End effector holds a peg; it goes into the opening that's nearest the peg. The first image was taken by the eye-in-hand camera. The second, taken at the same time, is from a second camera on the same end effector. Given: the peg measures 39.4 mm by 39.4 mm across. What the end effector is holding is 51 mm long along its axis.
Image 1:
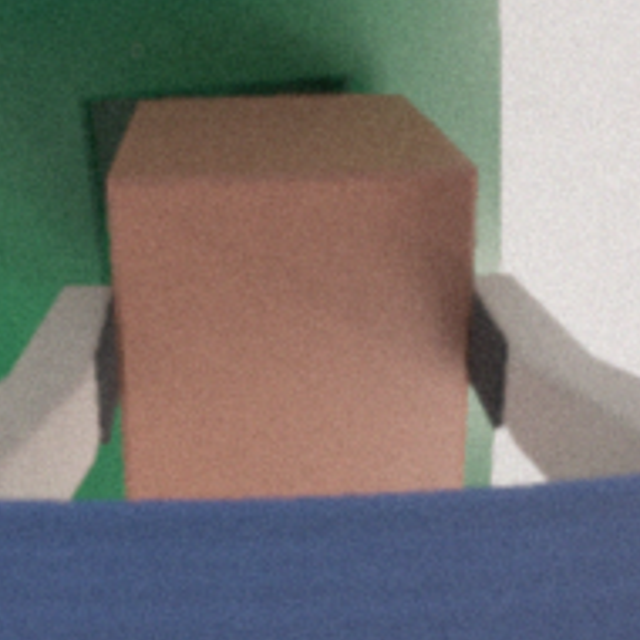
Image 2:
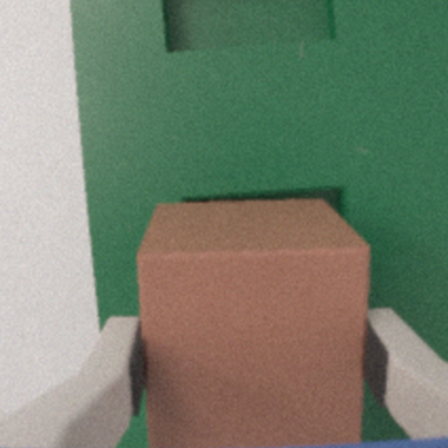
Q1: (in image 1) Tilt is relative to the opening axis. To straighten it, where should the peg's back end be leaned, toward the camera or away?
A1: It should be leaned away from the camera.
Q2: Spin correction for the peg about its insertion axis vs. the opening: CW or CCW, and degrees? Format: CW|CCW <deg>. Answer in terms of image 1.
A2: CCW 3.0
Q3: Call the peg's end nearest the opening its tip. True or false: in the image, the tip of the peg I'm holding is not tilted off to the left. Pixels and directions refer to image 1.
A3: True
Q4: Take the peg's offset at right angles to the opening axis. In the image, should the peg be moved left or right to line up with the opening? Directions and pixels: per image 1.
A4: Left
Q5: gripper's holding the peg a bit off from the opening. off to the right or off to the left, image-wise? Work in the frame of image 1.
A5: to the right
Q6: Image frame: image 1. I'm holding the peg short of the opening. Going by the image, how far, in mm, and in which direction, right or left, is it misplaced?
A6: 7.0 mm, right
